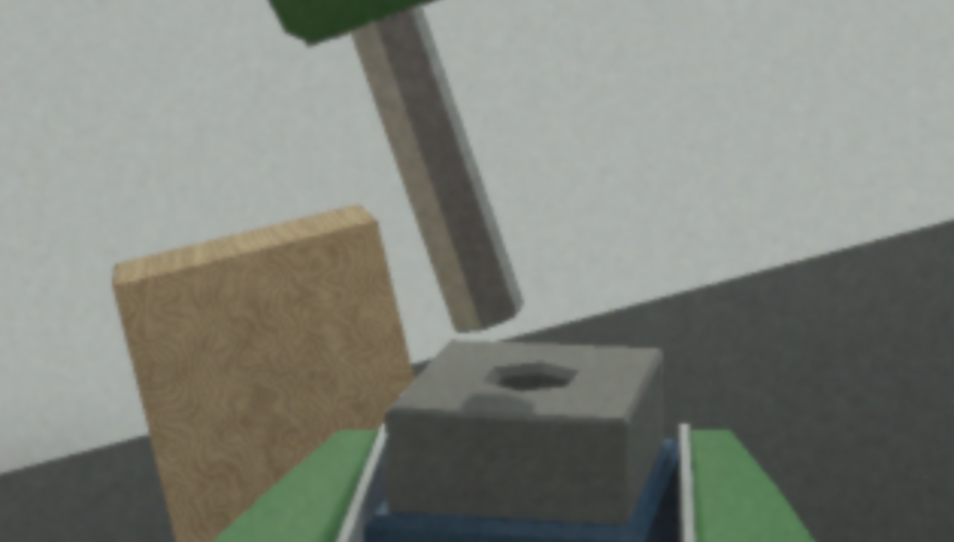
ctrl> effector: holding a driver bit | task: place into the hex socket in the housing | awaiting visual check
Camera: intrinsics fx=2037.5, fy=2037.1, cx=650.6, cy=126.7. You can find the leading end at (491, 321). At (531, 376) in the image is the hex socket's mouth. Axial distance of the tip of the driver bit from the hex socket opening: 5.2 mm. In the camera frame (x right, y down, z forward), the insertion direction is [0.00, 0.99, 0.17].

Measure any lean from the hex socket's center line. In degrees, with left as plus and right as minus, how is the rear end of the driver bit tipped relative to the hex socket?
+18.2°
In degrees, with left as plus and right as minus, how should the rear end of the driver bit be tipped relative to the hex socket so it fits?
-18.2°
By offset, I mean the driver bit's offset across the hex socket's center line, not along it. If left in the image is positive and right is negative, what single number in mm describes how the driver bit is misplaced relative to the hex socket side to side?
+3.3 mm
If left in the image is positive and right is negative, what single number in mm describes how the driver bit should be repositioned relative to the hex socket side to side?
-3.3 mm
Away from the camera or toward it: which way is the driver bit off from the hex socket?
toward
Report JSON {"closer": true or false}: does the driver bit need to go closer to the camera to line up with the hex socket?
{"closer": false}
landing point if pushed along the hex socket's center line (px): (491, 382)
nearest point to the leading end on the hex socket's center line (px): (531, 315)
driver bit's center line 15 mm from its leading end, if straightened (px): (489, 140)
